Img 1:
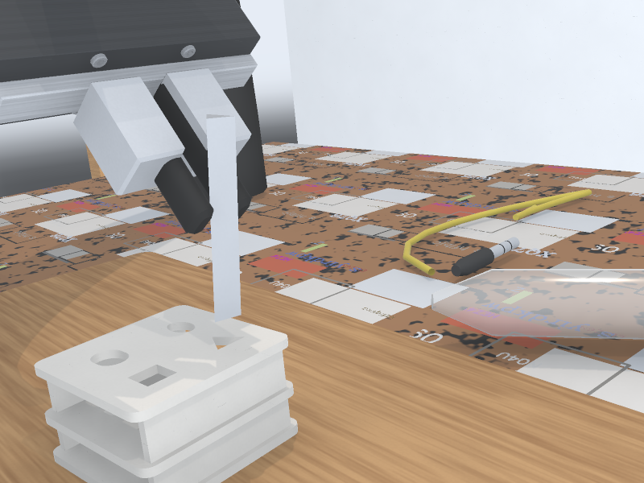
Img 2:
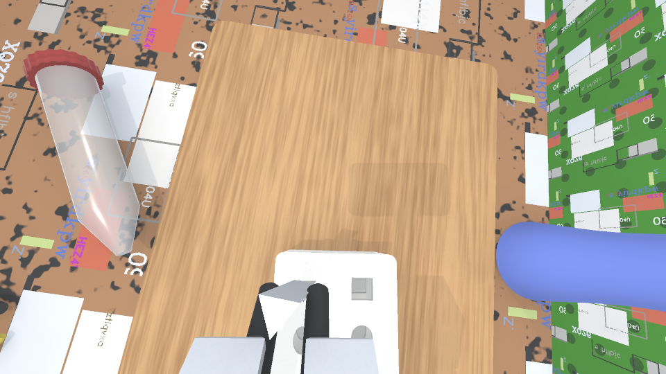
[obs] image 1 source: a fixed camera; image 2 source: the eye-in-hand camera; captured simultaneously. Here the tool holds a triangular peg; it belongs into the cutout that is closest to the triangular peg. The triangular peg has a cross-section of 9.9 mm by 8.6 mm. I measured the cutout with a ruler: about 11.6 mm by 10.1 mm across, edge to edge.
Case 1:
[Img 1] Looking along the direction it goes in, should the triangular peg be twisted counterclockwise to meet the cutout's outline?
Yes.

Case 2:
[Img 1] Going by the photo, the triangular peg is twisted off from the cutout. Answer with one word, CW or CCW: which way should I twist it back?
CCW

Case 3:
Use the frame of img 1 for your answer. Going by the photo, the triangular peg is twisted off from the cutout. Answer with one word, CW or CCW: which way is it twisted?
CW

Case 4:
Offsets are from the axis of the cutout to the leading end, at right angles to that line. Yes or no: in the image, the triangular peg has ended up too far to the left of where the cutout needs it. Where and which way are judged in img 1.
No

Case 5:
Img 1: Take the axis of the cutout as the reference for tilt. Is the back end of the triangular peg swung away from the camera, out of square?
No

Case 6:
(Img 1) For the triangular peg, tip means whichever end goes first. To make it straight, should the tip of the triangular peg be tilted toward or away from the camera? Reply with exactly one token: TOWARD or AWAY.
TOWARD

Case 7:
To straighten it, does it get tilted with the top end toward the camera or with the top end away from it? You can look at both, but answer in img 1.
Top away

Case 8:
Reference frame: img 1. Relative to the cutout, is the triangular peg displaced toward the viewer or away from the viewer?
Toward the viewer

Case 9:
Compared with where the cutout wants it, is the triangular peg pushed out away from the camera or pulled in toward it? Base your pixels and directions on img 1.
Pulled in

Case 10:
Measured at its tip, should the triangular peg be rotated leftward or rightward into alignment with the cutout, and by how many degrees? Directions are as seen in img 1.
Rightward, 5°

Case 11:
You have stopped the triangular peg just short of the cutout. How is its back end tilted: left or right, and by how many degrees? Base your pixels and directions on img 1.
Right, 5°

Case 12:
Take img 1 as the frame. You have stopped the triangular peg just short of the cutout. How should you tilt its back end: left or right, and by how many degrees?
Left, 5°
